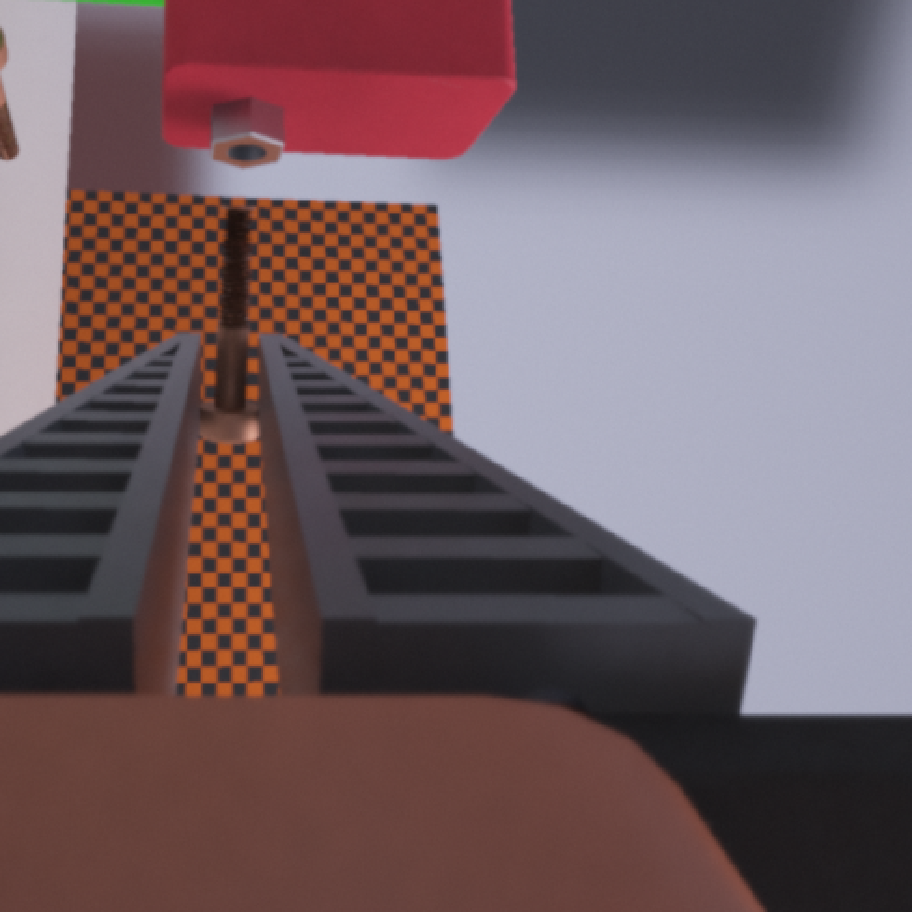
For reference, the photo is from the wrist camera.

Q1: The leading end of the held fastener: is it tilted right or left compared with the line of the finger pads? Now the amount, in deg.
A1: 2 degrees right
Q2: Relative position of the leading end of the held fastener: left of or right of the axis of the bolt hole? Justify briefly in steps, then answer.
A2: Leading end at (238,206), bolt hole at (246,152)
Gap along the axis ≈ 9.6 mm
Pushed straight in, it lands at (238,155)
Its miss has a component of 8.1 px left
Scale that way ≈ 5.65 px/mm
Offset = 8.1 / 5.65 = 1.4 mm
=> left
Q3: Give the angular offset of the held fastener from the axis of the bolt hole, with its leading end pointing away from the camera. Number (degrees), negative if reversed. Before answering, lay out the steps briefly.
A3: If it were straight, the held fastener would be seen about 69° from end-on
It's seen about 91° from end-on
Its rear end leans 91 - 69 = 22° away from the camera, so its leading end points toward the camera
=> -22
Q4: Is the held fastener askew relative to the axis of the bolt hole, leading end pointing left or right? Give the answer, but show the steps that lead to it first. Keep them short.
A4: Leading end at (238,206)
30 mm back along its center line: (231,374)
If it were straight, that would be at (237,374)
The difference has a component of 6.3 px left
At about 5.7 px/mm, that's 6.3 / 5.7 = 1.1 mm
Its rear end leans asin(1.1 / 30) = 2° that way, so its leading end points right
=> right
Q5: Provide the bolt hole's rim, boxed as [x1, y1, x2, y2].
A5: [226, 144, 266, 161]
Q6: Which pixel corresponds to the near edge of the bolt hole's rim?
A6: (246,144)
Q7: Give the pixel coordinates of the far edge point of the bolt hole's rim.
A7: (246,161)
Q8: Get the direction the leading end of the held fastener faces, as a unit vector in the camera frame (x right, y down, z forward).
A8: [0.04, -0.98, -0.19]
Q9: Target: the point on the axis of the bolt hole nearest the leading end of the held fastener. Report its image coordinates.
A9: (246,204)
